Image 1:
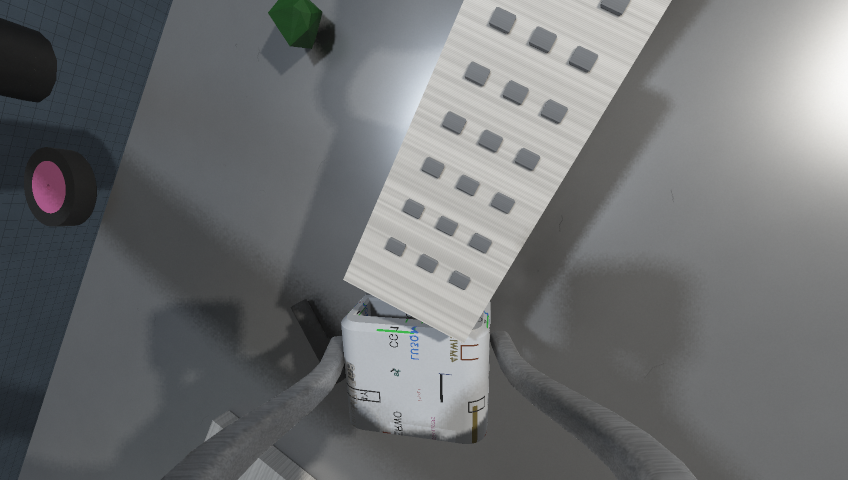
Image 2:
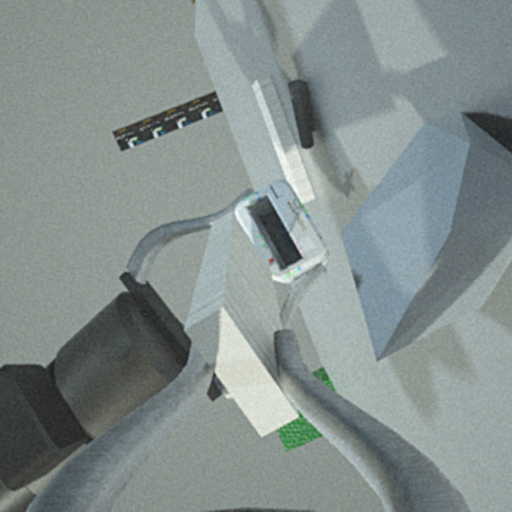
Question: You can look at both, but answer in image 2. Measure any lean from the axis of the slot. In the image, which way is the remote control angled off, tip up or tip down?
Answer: Tip up
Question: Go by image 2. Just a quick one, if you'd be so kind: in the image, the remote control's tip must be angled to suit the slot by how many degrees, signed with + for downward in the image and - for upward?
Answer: +24°
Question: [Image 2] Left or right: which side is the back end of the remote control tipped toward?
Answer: Right
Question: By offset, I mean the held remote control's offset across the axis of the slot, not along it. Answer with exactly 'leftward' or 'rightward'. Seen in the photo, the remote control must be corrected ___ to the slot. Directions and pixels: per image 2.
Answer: rightward
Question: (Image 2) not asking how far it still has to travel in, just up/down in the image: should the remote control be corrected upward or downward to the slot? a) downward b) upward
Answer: b
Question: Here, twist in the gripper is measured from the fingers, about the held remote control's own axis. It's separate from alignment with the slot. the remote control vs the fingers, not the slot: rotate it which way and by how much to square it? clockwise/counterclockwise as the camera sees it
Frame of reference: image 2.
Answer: clockwise, 31°
